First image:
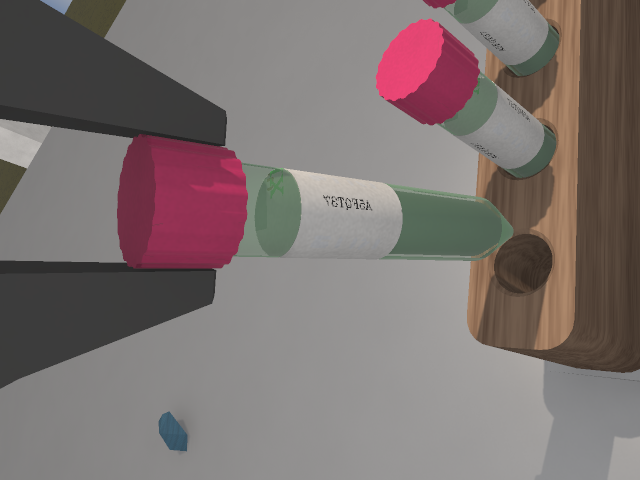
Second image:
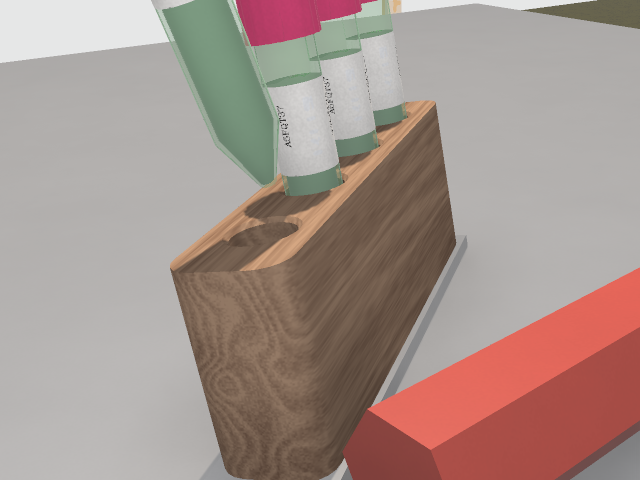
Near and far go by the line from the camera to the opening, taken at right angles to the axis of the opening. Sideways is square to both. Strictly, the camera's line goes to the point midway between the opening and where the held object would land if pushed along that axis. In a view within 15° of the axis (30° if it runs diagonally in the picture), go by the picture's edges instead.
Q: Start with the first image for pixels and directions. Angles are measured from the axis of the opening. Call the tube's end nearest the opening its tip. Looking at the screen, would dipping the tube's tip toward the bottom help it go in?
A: Yes

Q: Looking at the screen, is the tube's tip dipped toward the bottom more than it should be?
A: No

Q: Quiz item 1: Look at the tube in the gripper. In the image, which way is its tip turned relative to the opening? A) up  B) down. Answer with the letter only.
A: A

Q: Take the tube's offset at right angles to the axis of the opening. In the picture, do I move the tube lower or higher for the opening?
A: Move it lower in the picture.

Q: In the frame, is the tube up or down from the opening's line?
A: It's up from the line in the frame.
